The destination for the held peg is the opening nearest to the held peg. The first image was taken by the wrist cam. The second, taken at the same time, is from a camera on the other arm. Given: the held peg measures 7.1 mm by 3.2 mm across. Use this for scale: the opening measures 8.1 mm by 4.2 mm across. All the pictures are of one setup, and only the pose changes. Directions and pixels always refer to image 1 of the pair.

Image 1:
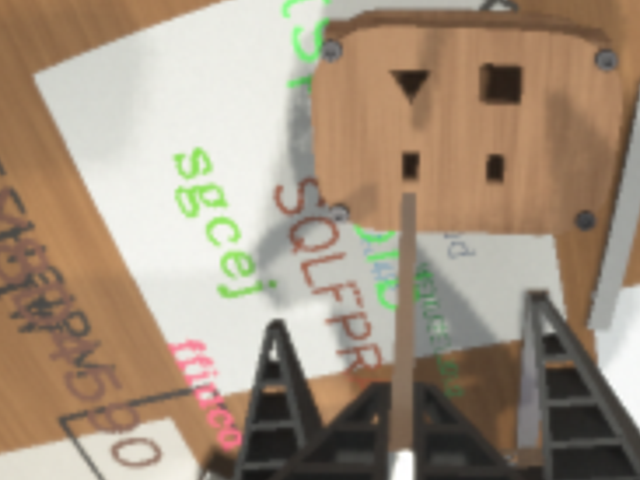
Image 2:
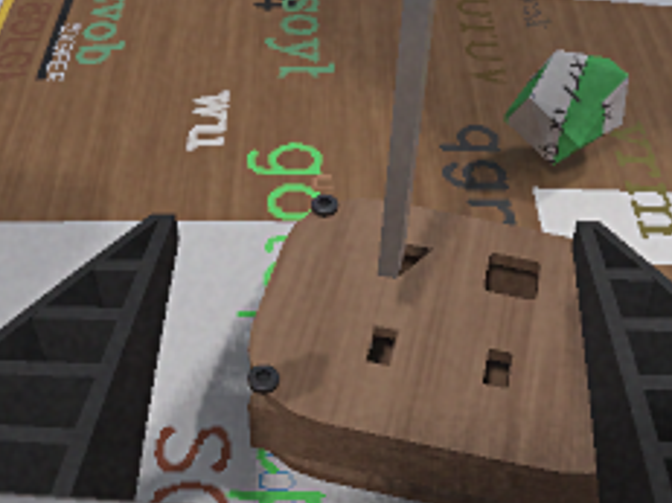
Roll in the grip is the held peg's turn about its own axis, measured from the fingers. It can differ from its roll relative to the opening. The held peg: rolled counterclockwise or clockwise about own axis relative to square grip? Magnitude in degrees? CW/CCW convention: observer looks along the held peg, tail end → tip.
0.0 degrees
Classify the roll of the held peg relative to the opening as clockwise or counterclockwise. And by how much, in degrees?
0.0 degrees
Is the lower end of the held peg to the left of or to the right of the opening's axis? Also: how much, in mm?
0 mm
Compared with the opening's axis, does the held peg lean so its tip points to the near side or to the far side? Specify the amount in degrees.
0.0 degrees
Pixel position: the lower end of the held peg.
(408, 207)
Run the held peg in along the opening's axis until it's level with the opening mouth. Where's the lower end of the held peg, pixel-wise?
(410, 167)
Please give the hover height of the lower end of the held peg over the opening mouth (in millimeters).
22 mm

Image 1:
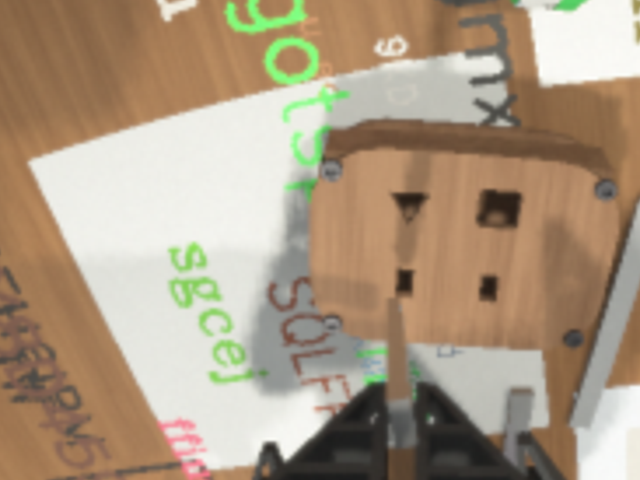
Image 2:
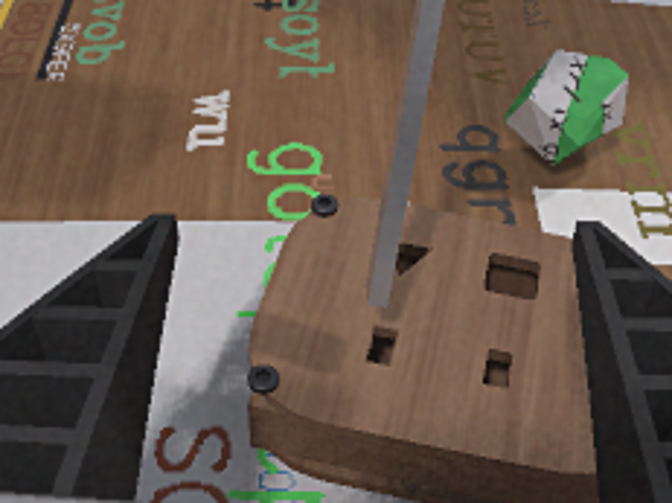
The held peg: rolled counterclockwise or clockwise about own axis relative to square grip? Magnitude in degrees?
counterclockwise, 10.7 degrees
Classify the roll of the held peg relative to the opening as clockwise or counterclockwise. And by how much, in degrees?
counterclockwise, 12.9 degrees
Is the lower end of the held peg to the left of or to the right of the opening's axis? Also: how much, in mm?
left, 2 mm
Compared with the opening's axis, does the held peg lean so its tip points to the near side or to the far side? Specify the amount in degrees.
far side, 23.7 degrees
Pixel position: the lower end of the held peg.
(395, 312)
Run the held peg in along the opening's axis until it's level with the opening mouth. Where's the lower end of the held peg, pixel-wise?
(397, 283)
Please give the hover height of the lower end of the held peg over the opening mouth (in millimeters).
13 mm

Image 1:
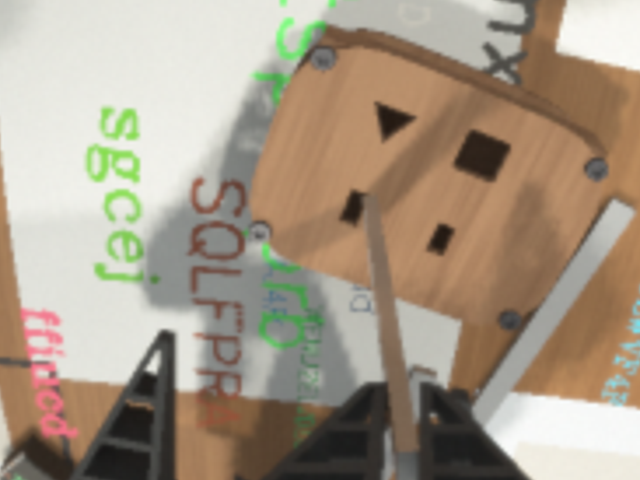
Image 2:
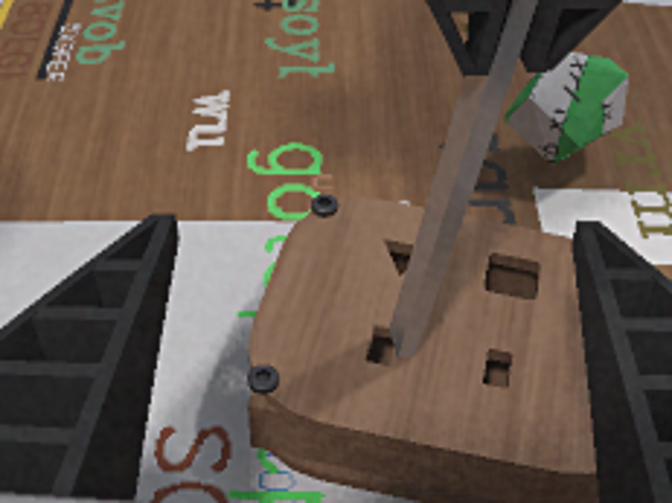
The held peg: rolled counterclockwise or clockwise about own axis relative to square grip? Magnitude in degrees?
clockwise, 0.1 degrees
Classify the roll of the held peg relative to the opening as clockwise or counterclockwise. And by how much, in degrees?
counterclockwise, 22.2 degrees
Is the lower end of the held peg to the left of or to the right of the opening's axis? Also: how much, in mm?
right, 4 mm
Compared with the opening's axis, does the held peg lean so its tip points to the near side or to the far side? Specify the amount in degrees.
near side, 1.5 degrees
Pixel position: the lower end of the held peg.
(370, 209)
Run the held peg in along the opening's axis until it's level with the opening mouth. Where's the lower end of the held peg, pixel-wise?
(370, 208)
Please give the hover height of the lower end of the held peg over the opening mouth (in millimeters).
0 mm
